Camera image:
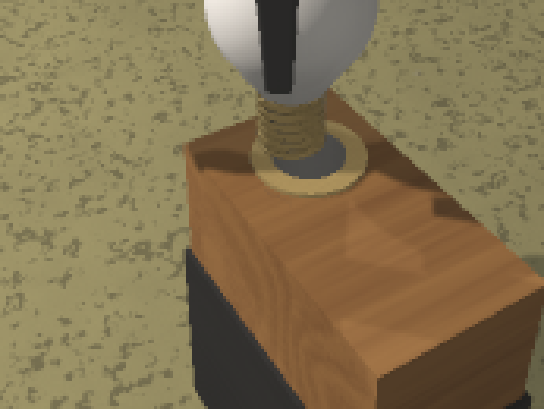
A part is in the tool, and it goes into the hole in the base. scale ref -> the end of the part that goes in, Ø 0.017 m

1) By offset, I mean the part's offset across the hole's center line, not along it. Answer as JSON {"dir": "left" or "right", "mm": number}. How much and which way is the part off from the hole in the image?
{"dir": "left", "mm": 4.3}
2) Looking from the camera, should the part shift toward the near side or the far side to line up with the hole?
Near side
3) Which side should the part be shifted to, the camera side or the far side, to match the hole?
The camera side, 5.0 mm.
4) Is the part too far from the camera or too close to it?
Too far from the camera, by 5.0 mm.
